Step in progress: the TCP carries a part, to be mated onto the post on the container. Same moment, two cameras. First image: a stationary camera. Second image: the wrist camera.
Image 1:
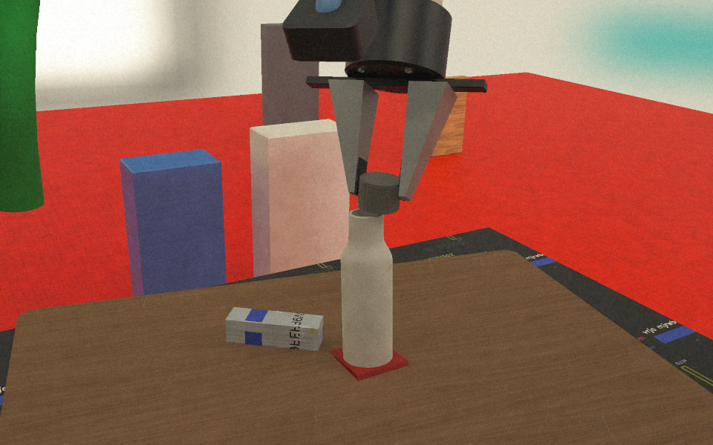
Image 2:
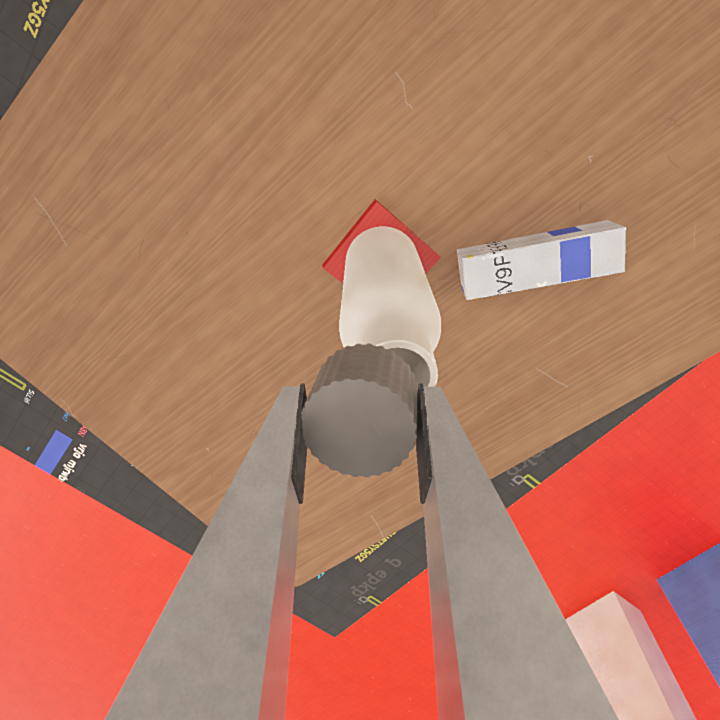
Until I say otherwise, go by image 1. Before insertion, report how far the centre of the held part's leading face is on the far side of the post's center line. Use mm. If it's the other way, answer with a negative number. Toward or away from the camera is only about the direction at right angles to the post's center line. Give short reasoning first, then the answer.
Image 1: leading end at [378, 206], post at [365, 212]
Image 2: leading end at [366, 389], post at [396, 377]
Let g be the gap along the axis, d the offset away from image 1's camera, and s the offset to the right in image 1
s ≈ 8.9 mm
In image 1 it looks 4.1 mm out along the axis: 0.96 g + 0.28 d = 4.1
In image 2 it looks 2.4 mm out along the axis: 0.53 g + 0.83 d + 0.17 s = 2.4
Solving: g = 4.9 mm, d = -2.0 mm
Answer: -2.0
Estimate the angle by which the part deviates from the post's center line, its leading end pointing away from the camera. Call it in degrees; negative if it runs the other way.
6
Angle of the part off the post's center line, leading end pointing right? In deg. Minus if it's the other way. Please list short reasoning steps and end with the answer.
Leading end at [378, 206]
20 mm back along its center line: [380, 180]
If it were straight, that would be at [378, 179]
The difference has a component of 2.6 px right
At about 1.43 px/mm, that's 2.6 / 1.43 = 1.8 mm
Its rear end leans asin(1.8 / 20) = 5° that way, so its leading end points left
Answer: -5
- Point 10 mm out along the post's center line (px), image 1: [365, 199]
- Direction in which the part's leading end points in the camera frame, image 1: [-0.07, 0.92, 0.38]
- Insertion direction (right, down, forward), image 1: [0.02, 0.96, 0.29]
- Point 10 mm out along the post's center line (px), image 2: [398, 396]
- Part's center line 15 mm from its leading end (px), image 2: [360, 417]
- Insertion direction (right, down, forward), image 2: [0.00, -0.48, 0.88]
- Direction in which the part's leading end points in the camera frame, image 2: [0.12, -0.42, 0.90]
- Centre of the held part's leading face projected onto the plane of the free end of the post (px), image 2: [366, 380]
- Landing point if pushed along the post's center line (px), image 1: [378, 213]
